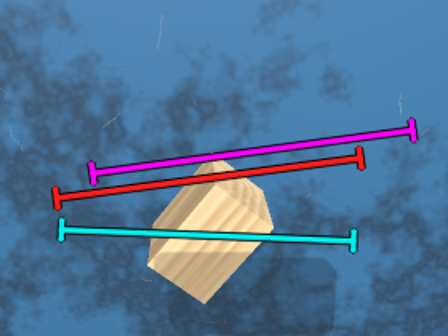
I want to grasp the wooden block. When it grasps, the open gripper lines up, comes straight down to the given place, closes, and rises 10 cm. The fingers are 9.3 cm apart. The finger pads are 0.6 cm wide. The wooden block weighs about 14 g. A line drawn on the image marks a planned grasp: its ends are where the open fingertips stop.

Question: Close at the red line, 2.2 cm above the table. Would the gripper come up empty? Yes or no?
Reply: Yes
